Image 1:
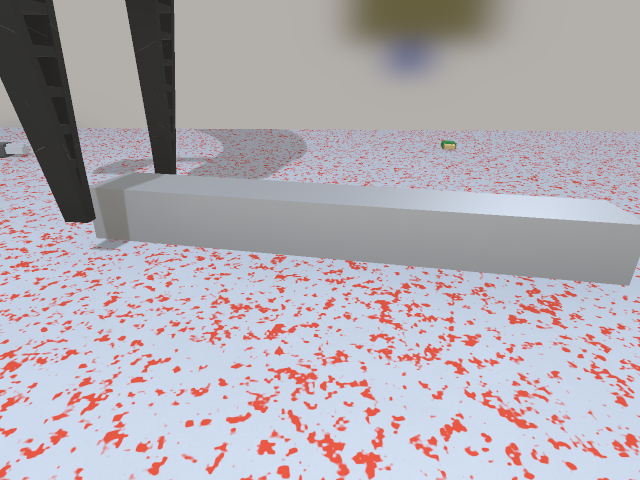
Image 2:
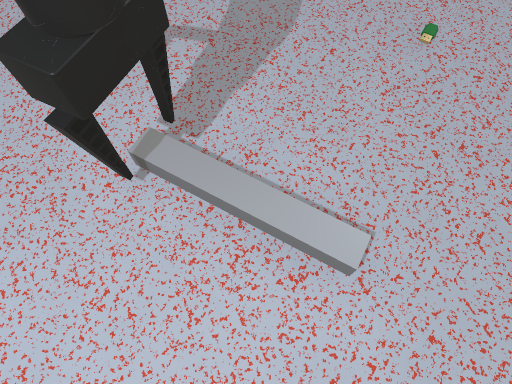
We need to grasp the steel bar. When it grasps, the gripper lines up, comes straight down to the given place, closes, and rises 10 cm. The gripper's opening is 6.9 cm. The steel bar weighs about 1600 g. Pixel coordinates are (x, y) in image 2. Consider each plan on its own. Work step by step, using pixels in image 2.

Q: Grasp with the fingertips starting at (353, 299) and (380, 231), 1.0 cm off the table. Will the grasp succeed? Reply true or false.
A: Way in: clear.
Between the pads: nothing. They close 0.3 cm to the side of it.
Answer: false

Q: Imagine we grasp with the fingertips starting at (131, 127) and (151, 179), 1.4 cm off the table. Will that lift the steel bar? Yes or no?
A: Way in: clear.
The fingers overlap it by 1.2 cm from their tips.
They meet a corner or a slope.
That's too steep for friction to hold.
Answer: No
